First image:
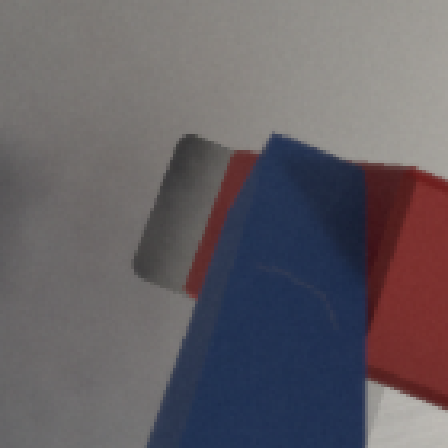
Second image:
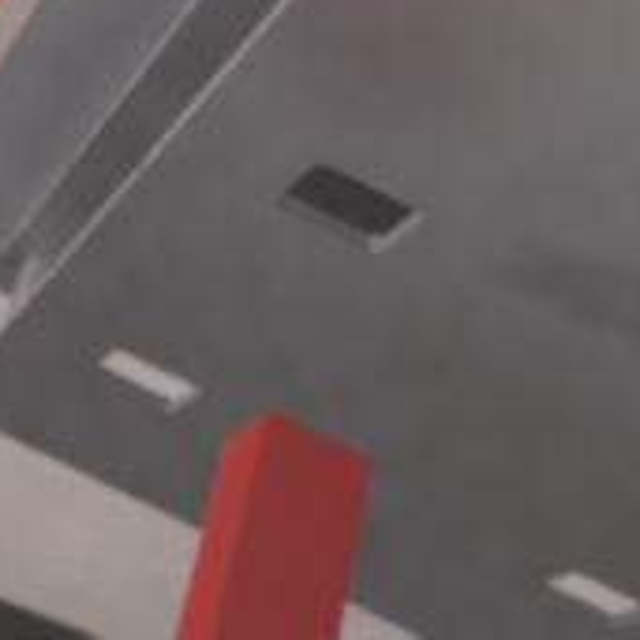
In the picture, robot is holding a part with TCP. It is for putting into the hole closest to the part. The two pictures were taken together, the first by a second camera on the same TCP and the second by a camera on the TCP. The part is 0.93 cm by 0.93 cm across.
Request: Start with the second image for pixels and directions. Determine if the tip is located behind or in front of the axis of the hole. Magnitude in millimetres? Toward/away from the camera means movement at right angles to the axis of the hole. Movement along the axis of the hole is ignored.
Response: 0 mm
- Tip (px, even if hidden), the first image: (269, 243)
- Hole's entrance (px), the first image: (218, 225)
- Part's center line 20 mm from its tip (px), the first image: (345, 265)
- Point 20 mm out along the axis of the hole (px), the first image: (277, 241)
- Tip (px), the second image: (299, 444)
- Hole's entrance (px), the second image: (348, 209)
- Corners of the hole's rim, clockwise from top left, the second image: (271, 204), (317, 161), (428, 215), (377, 255)
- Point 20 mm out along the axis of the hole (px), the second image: (293, 443)
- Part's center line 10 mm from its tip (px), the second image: (267, 583)
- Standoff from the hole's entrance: 20 mm
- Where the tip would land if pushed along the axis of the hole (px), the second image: (354, 210)
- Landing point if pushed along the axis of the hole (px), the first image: (211, 227)
